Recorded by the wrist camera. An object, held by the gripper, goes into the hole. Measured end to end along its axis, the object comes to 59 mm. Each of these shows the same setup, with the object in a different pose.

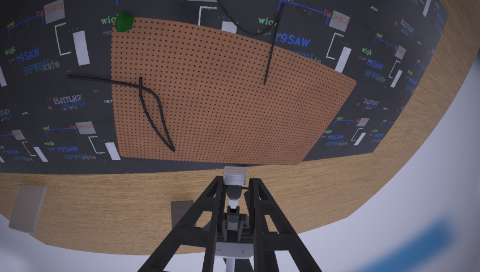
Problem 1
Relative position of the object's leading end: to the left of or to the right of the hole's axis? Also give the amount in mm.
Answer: 0.0 mm
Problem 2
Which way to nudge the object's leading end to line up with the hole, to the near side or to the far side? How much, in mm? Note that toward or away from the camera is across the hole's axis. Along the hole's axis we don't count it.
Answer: 0.0 mm
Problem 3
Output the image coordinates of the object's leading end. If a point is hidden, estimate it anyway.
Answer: (233, 207)

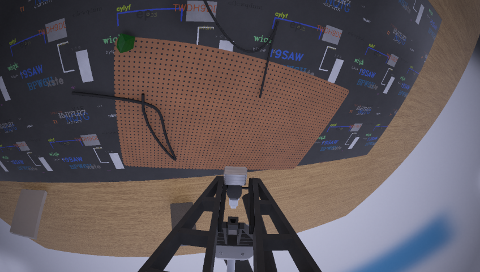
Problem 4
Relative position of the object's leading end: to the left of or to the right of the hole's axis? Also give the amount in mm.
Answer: Left, 0.3 mm
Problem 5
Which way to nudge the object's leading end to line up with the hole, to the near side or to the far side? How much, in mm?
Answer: 0.0 mm
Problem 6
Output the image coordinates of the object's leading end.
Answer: (233, 207)

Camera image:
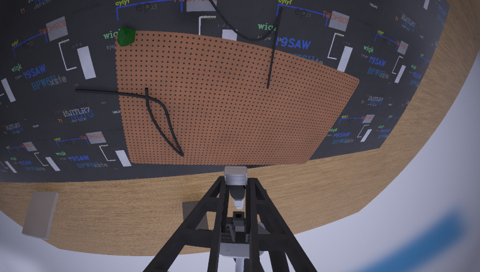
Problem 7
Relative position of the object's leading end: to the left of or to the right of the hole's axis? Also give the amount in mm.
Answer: Right, 1.4 mm
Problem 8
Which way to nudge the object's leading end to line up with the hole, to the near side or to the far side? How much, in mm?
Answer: Far side, 0.4 mm
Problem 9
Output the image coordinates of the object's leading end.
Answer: (239, 208)

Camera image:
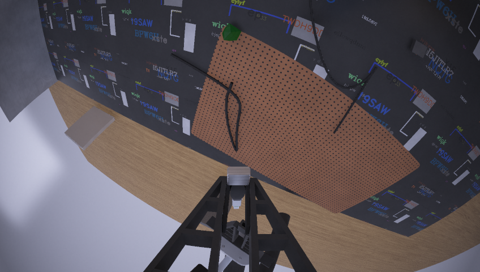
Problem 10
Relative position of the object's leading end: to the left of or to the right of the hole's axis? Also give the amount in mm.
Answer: Left, 10.5 mm
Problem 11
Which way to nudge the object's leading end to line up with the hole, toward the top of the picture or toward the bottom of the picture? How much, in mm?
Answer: Up, 0.5 mm
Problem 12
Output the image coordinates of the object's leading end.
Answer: (236, 207)

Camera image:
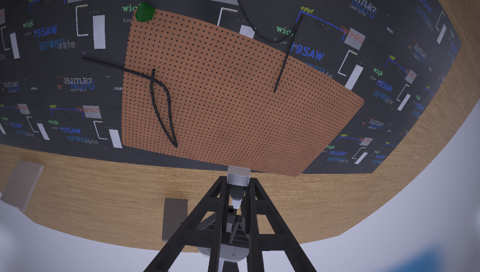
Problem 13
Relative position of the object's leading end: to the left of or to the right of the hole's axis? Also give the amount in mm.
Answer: Right, 3.8 mm
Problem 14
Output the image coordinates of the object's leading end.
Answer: (236, 207)

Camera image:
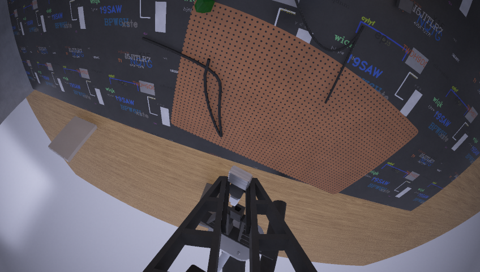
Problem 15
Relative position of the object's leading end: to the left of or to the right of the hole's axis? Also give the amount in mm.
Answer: Left, 3.9 mm
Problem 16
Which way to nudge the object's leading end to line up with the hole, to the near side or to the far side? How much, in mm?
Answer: Near side, 0.6 mm
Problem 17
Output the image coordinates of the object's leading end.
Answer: (233, 204)

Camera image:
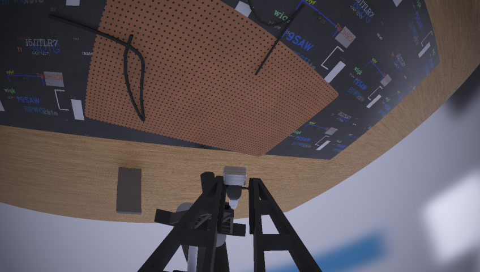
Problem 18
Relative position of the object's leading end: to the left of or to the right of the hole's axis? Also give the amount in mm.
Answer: Right, 4.7 mm
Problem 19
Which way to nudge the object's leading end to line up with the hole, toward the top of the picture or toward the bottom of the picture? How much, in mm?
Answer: Up, 0.4 mm
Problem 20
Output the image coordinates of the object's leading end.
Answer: (233, 207)

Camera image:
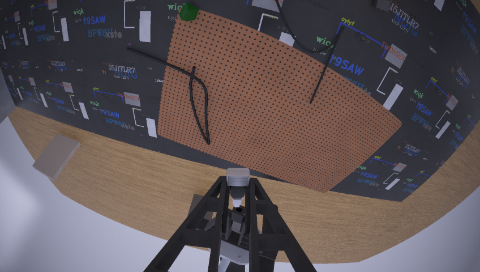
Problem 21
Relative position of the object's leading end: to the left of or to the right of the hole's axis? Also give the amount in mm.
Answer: Left, 2.2 mm
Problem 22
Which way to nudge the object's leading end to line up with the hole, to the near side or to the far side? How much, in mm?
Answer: Far side, 0.8 mm
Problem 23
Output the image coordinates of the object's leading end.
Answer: (236, 205)
